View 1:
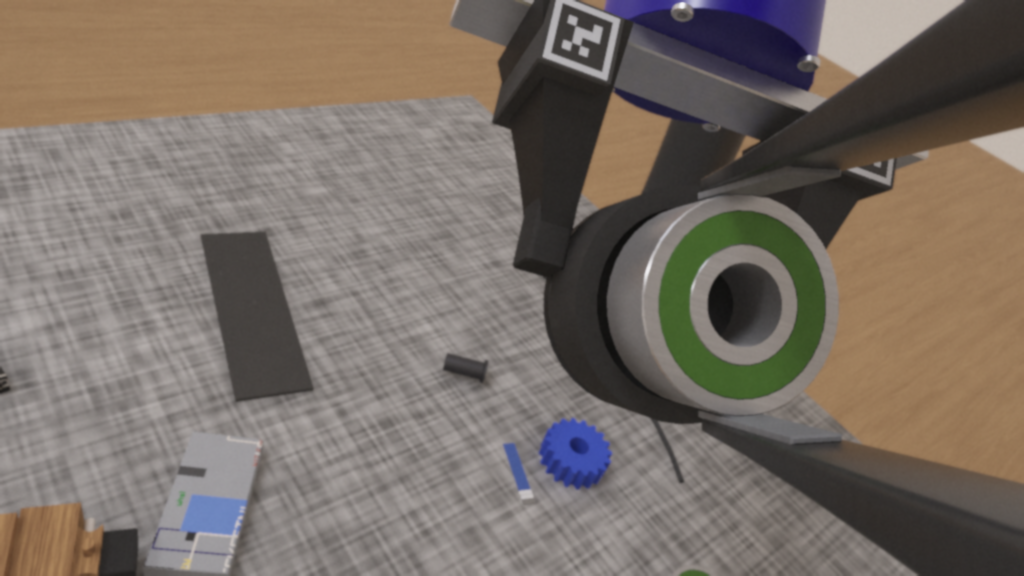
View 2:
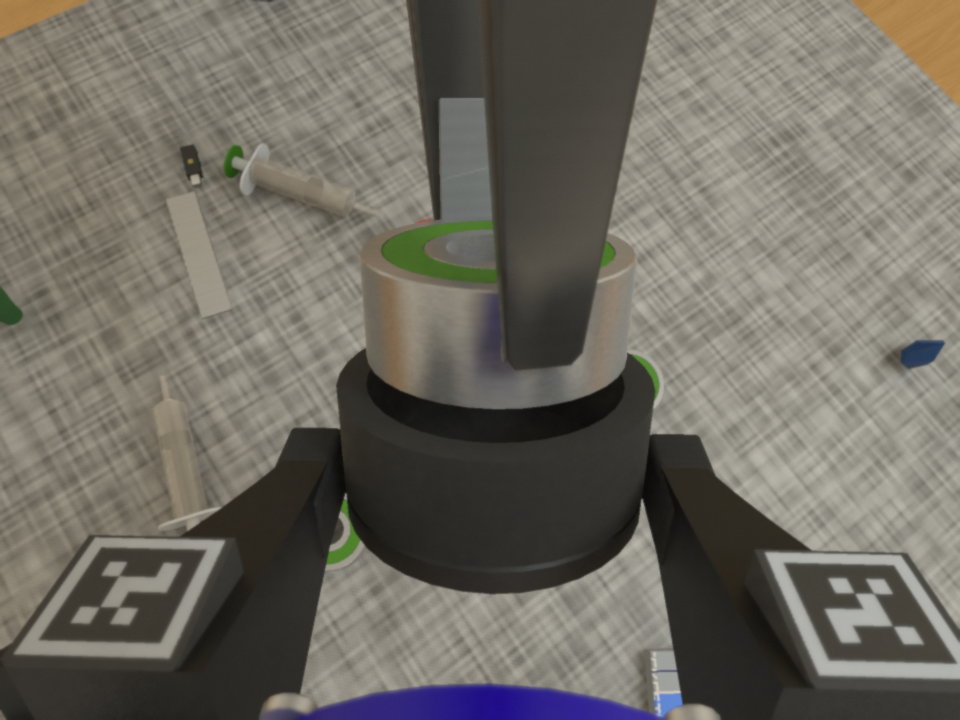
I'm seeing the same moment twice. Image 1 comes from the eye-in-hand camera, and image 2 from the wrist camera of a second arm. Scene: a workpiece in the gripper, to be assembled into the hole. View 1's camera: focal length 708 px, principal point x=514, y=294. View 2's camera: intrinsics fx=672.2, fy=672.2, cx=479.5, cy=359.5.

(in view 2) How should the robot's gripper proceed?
It's lined up and straight, so guide it straight in.
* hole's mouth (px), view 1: x=688, y=304
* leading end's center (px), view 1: x=699, y=304
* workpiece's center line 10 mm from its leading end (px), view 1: x=725, y=304
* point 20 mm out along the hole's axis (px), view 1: x=739, y=304
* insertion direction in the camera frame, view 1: [-0.26, 0.01, 0.97]
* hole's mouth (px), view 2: x=495, y=375
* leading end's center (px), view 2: x=496, y=347
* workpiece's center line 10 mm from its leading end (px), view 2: x=497, y=289
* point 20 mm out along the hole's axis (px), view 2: x=496, y=260
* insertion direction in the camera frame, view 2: [0.00, 0.91, 0.42]
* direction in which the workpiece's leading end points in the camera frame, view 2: [-0.01, 0.91, 0.42]
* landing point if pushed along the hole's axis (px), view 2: x=495, y=375
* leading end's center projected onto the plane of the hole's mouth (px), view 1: x=687, y=304
